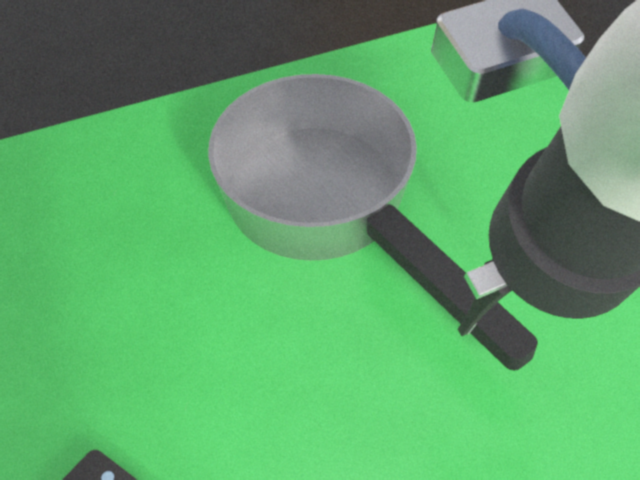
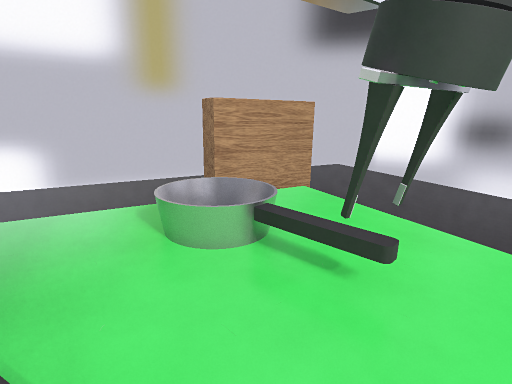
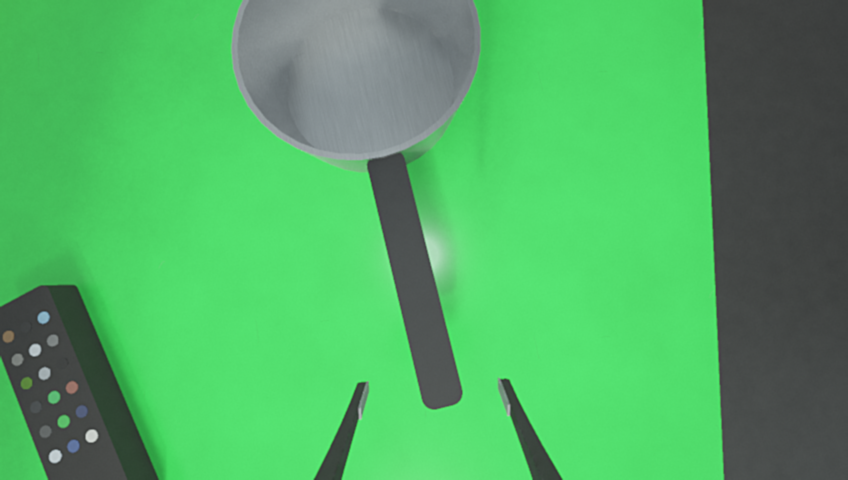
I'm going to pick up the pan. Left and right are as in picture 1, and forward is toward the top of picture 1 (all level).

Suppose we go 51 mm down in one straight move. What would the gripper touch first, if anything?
Nothing
